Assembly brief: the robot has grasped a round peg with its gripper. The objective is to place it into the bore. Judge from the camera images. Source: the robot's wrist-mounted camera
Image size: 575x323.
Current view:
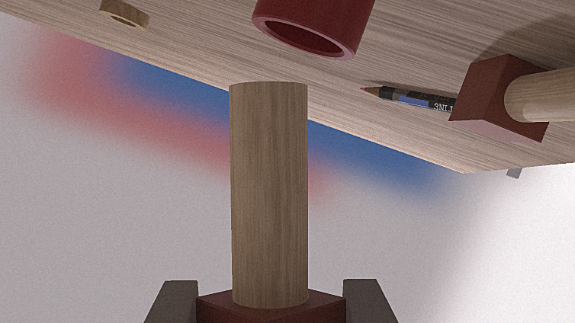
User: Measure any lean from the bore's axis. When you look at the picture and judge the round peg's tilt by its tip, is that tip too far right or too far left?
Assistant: The tip is too far left.
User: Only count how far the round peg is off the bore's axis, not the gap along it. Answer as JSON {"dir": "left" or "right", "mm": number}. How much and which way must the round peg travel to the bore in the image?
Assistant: {"dir": "right", "mm": 4}
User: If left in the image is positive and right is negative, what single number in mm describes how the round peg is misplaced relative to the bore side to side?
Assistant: +4 mm
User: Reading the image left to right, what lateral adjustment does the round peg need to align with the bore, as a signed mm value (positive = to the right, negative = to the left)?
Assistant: +4 mm
